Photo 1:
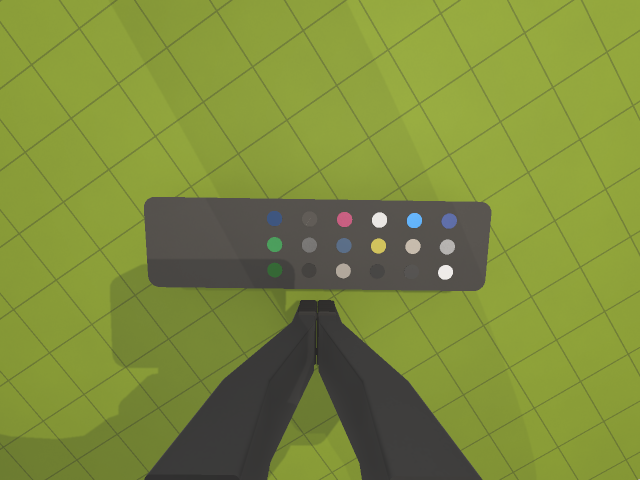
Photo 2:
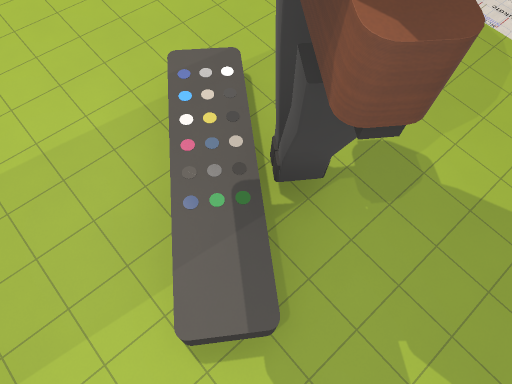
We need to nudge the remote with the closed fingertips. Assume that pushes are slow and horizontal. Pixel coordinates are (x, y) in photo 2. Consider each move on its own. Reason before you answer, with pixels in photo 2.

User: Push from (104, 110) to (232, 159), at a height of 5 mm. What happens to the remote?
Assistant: Center of mass: (214, 172)
Looking along the push, its line passes 13 mm left of the center of mass.
Pushing on the left turns it clockwise.
Answer: It slides, and turns clockwise by about 25° (seen from above).

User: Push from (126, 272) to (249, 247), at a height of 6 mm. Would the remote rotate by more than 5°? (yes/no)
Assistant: Center of mass: (214, 172)
Looking along the push, its line passes 42 mm right of the center of mass.
Pushing on the right turns it counterclockwise.
Answer: yes

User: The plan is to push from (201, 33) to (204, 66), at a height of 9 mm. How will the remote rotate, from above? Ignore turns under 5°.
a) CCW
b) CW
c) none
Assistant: Center of mass: (214, 172)
The line of the push goes through the center of mass.
That leaves almost no lever to turn it.
Answer: c
